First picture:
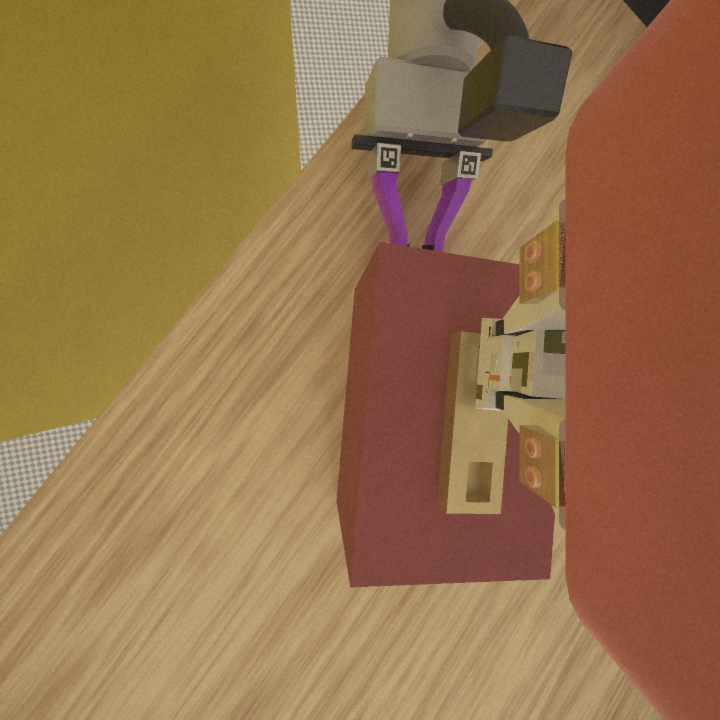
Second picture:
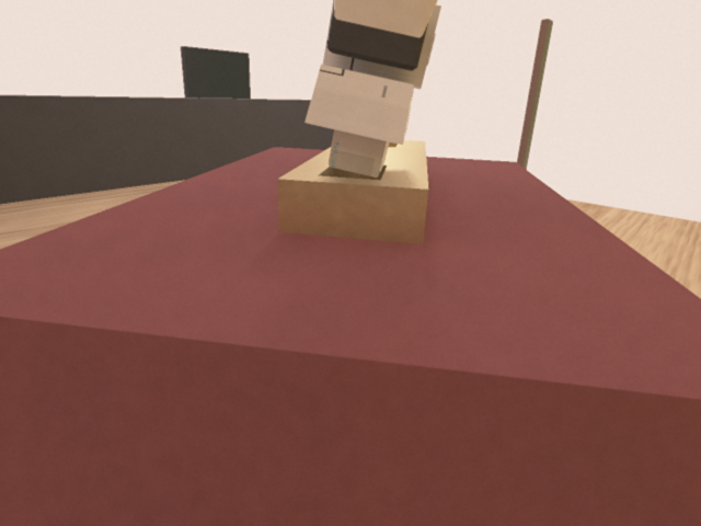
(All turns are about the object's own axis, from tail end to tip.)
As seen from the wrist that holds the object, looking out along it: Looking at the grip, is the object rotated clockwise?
yes
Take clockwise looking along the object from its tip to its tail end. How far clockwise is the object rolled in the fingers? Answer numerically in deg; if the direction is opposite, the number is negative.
-4
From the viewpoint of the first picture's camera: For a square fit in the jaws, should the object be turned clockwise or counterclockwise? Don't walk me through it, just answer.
counterclockwise
